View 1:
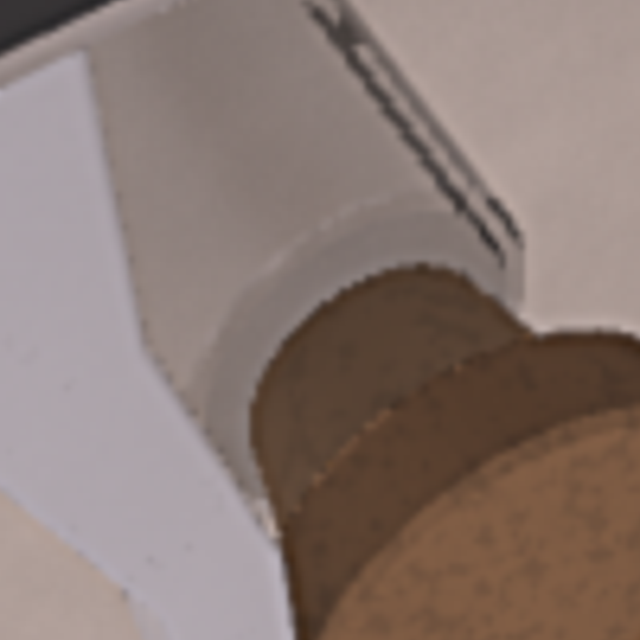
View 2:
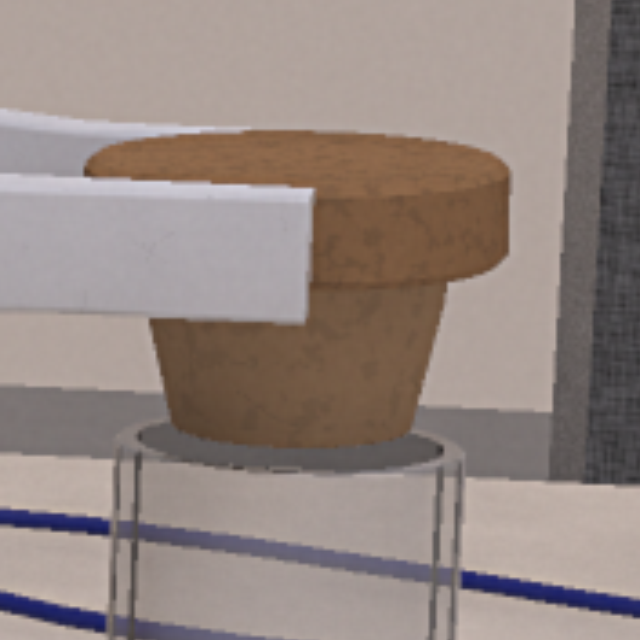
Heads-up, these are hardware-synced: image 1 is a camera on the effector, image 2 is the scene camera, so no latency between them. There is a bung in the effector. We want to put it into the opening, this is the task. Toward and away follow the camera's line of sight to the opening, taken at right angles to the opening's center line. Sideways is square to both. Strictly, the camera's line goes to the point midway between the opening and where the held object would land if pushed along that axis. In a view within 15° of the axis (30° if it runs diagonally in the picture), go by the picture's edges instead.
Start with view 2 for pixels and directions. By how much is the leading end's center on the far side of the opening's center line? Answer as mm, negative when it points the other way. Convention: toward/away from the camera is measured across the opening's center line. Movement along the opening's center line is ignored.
0
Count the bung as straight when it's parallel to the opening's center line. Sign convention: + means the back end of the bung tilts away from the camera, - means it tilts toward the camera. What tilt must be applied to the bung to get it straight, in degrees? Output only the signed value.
+2
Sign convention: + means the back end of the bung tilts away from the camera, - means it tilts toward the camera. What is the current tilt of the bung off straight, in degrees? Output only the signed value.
-2
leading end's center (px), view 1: (369, 382)
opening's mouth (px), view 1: (358, 366)
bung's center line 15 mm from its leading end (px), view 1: (455, 509)
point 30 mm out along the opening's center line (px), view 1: (540, 625)
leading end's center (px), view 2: (291, 424)
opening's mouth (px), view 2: (289, 442)
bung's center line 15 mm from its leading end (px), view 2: (294, 277)
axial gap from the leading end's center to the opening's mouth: 2 mm
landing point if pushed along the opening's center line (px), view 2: (290, 442)
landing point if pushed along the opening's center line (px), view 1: (358, 366)
